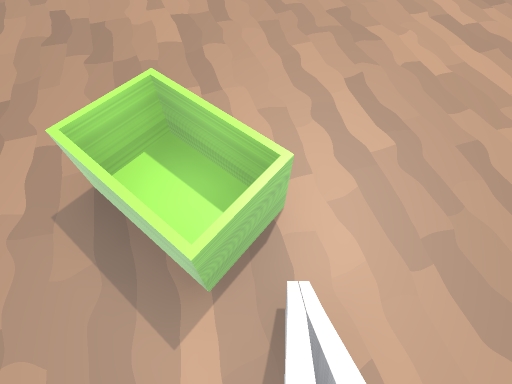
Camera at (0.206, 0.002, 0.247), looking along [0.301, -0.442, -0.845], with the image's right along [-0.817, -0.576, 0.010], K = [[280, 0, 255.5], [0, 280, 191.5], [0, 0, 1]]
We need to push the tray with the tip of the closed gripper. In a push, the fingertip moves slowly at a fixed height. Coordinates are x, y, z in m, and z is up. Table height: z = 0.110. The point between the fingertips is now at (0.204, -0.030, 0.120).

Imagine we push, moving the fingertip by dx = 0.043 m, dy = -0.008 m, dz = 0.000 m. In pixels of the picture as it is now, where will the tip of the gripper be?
(229, 233)

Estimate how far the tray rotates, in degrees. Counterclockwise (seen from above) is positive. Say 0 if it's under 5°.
0
